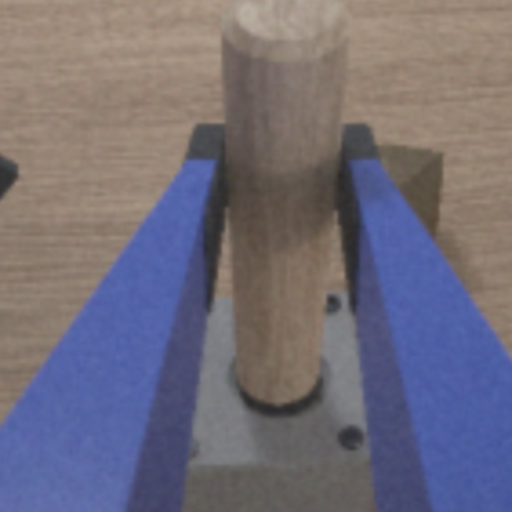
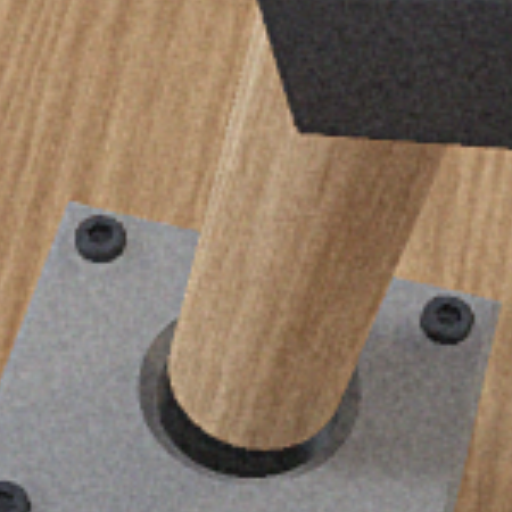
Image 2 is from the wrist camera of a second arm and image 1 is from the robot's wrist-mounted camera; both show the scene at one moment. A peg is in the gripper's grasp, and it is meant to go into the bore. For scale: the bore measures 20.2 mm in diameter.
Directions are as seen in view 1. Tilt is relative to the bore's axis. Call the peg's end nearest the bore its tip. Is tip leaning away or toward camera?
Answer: away
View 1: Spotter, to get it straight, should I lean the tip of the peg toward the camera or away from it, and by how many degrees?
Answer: Toward the camera, 7°
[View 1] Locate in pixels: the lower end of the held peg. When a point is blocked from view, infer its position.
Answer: (277, 372)
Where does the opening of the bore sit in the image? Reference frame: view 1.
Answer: (279, 376)
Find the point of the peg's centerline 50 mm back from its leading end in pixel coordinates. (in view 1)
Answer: (280, 238)
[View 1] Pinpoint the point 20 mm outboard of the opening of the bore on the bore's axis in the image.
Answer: (279, 322)
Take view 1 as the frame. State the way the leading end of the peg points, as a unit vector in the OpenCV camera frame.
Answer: [0.00, 0.77, 0.64]
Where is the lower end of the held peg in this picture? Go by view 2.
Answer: (252, 381)
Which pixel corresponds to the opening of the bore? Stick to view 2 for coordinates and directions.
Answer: (249, 388)
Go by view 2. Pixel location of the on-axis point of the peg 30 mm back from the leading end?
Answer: (308, 217)
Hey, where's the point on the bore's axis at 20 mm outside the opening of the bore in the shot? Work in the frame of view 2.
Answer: (260, 279)
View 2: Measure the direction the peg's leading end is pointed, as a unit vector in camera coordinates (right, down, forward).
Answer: [-0.13, 0.45, 0.88]
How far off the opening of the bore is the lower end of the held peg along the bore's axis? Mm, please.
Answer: 2.1 mm
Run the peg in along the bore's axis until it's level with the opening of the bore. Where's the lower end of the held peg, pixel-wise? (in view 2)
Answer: (251, 392)
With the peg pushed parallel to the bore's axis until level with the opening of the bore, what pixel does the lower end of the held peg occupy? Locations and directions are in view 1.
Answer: (277, 377)
